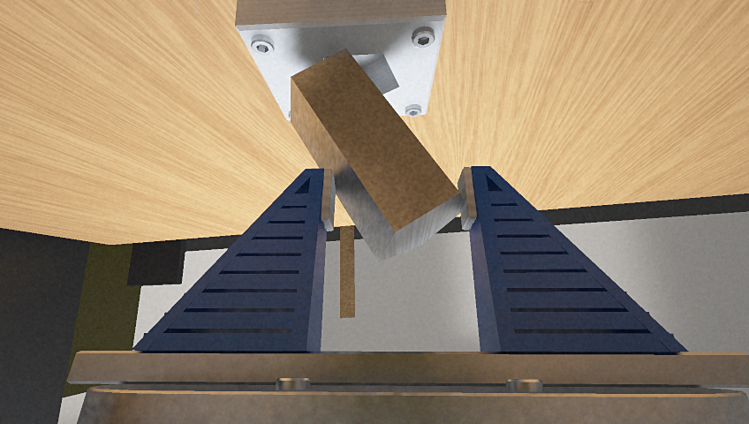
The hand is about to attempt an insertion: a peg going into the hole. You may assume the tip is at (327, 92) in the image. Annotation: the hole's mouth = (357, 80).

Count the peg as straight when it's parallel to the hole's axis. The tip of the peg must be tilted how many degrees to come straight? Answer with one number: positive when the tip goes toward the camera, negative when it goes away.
+11.6°

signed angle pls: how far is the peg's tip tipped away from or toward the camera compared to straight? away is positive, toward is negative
+11.6°

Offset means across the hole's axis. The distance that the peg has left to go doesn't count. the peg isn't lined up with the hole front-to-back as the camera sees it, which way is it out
forward, toward the camera

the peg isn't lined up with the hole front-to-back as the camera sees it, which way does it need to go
back, away from the camera

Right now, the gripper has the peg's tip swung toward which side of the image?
Left

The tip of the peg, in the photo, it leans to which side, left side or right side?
left
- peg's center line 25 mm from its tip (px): (371, 154)
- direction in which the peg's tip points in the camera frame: [-0.52, -0.78, 0.34]
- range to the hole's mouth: 12.0 cm
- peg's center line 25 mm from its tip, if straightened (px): (326, 172)
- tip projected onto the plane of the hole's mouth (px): (327, 64)
